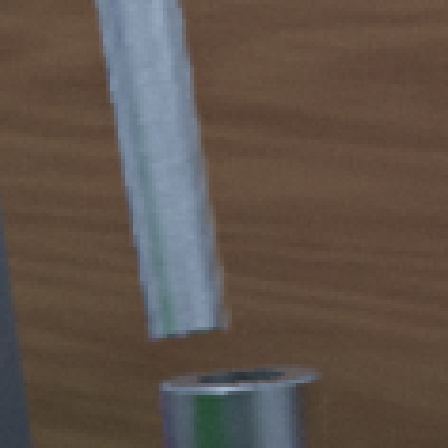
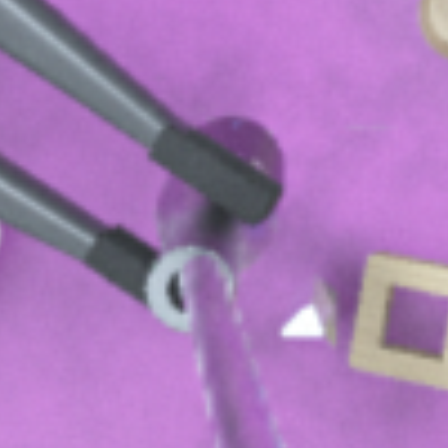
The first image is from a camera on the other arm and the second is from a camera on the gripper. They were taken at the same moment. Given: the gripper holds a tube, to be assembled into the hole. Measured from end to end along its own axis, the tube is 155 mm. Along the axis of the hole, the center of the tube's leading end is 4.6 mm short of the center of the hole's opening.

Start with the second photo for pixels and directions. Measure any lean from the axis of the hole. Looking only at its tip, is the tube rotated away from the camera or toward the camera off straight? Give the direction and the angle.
Away from the camera, 3°

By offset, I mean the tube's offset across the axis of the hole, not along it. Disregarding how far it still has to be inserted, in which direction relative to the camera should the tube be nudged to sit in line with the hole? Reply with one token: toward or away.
away

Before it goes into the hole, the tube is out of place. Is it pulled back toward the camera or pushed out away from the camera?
Pulled back

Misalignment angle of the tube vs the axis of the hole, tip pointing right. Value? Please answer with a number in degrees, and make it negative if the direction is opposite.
-8

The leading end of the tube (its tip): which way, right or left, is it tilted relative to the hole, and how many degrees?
Left, 8°
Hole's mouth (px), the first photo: [240, 376]
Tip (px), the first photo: [191, 332]
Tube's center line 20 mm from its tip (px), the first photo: [159, 130]
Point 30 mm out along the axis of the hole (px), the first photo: [216, 63]
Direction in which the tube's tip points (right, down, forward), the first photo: [0.16, 0.99, -0.04]
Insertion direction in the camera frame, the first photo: [0.08, 0.99, 0.09]
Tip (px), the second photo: [202, 278]
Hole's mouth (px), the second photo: [190, 291]
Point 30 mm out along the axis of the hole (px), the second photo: [173, 343]
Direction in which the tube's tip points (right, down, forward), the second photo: [-0.06, -0.27, 0.96]
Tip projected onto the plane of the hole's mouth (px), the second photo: [204, 271]
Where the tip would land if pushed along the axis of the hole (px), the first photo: [195, 379]
